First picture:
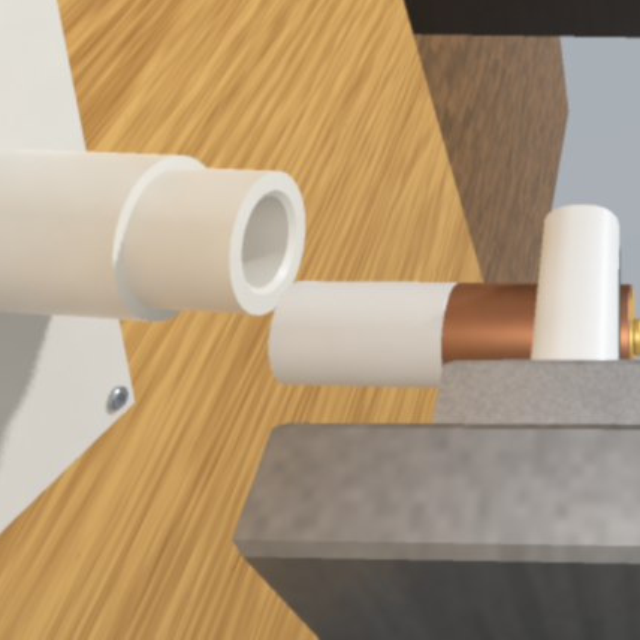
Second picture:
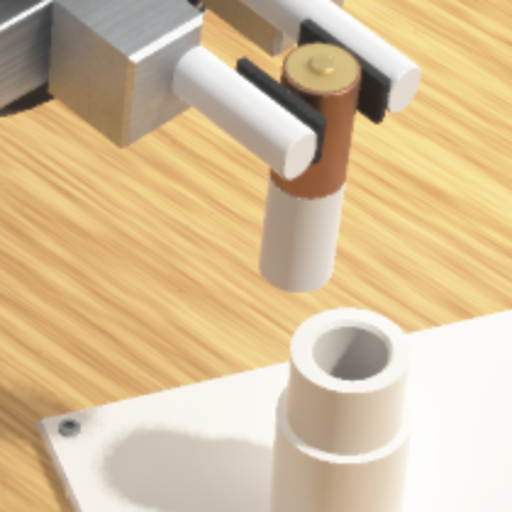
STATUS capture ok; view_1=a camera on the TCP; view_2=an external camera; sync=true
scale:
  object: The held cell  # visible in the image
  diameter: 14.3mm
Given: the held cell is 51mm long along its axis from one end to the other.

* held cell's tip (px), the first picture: (291, 332)
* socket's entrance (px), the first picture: (270, 241)
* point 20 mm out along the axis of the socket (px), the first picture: (387, 247)
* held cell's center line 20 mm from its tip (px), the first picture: (424, 333)
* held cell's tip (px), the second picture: (295, 267)
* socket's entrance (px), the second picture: (350, 350)
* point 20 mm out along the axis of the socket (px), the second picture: (357, 273)
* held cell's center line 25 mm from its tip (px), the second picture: (308, 171)
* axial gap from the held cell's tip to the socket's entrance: 10.4 mm
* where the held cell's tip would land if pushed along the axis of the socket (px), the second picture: (292, 307)
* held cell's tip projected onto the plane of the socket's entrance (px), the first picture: (224, 327)
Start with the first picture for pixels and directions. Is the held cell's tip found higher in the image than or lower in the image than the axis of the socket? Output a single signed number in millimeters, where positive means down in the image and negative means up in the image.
13.2
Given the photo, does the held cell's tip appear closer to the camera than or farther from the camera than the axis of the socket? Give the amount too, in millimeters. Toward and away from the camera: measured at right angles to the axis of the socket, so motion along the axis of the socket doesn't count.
8.9 mm closer
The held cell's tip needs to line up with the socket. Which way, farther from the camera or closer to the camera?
farther
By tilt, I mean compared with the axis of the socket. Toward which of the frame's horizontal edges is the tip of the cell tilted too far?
Toward the bottom edge
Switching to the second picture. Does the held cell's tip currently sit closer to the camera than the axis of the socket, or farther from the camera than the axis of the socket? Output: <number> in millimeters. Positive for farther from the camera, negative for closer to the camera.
10.5
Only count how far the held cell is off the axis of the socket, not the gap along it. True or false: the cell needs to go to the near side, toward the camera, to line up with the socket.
True
